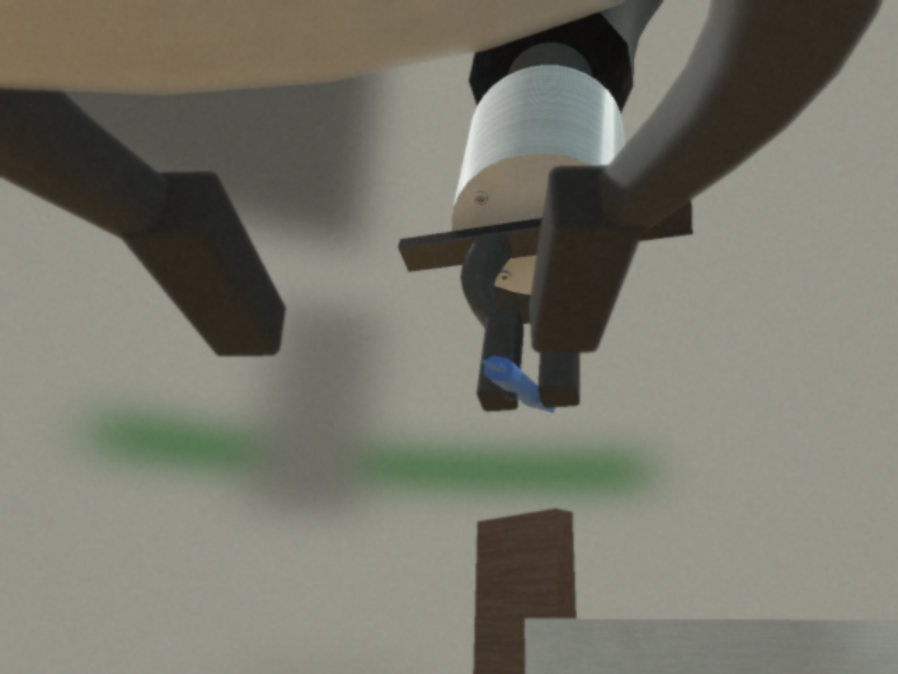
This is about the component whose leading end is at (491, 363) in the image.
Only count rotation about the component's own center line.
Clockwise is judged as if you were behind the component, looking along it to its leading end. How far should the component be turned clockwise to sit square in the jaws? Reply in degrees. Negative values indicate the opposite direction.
18
